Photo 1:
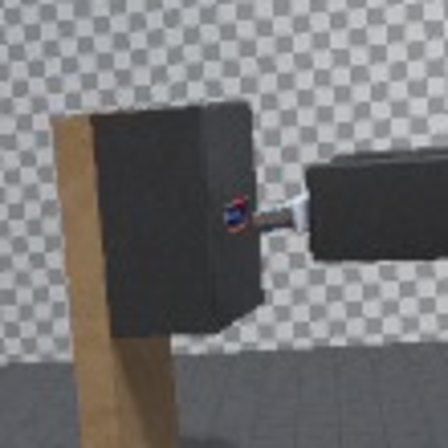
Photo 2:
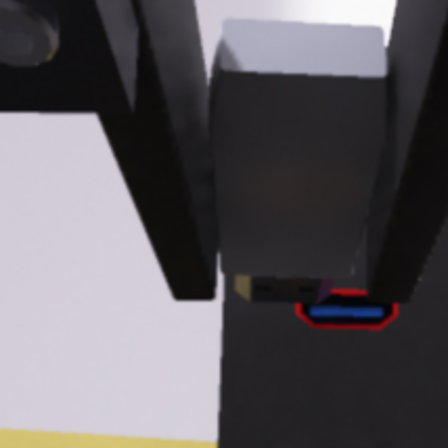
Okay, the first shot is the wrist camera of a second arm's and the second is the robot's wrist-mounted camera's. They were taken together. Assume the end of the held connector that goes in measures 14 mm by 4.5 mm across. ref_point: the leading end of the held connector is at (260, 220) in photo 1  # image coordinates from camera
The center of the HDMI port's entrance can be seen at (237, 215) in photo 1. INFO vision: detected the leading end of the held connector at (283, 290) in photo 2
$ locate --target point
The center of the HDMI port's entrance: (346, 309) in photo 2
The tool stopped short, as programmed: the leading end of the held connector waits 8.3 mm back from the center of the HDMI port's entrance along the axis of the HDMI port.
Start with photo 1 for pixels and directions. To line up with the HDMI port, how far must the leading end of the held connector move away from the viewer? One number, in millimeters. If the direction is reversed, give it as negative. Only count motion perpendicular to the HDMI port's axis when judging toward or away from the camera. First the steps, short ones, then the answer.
Photo 1: tip at (260, 220), HDMI port at (237, 215)
Photo 2: tip at (283, 290), HDMI port at (346, 309)
Let g be the gap along the axis, d the offset away from photo 1's camera, and s the offset downward in photo 1
s ≈ 1.4 mm
In photo 1 it looks 5.0 mm out along the axis: 0.96 g + 0.29 d = 5.0
In photo 2 it looks -9.7 mm across the axis (right is positive): 1.0 d + 0.09 s = -9.7
Solving: g = 8.2 mm, d = -9.8 mm
Final answer: 9.8
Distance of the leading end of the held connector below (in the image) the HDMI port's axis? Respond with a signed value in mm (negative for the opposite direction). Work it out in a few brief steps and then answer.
Tip at (260, 220), HDMI port at (237, 215)
Gap along the axis ≈ 8.3 mm
Pushed straight in, it lands at (224, 222)
Its miss has a component of 6.4 px toward the bottom of the picture
Scale that way ≈ 4.49 px/mm
Offset = 6.4 / 4.49 = 1.4 mm
Final answer: 1.4
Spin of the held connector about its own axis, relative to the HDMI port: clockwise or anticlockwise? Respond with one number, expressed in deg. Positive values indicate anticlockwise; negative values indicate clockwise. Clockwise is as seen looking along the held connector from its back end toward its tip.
1
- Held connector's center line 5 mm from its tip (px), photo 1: (282, 216)
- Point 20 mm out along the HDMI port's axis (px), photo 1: (324, 211)
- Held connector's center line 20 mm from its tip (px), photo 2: (290, 203)
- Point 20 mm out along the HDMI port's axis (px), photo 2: (359, 253)
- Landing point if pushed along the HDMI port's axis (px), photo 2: (283, 310)
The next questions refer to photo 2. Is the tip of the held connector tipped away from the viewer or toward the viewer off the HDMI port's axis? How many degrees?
8 degrees toward
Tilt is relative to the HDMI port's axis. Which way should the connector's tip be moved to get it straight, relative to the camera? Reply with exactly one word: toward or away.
away
